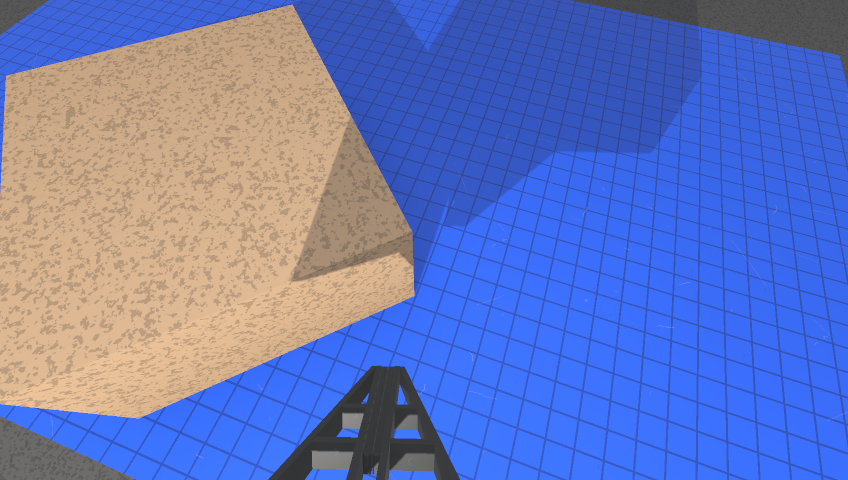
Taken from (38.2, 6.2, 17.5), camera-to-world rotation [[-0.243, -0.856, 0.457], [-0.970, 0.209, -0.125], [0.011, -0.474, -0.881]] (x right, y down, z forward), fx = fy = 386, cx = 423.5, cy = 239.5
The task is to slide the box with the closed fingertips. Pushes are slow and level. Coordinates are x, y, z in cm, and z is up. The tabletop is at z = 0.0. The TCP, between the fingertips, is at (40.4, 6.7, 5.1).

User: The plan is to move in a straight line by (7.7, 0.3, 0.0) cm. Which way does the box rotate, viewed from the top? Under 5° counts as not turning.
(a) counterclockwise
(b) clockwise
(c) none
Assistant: a

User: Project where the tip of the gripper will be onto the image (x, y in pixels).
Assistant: (341, 178)
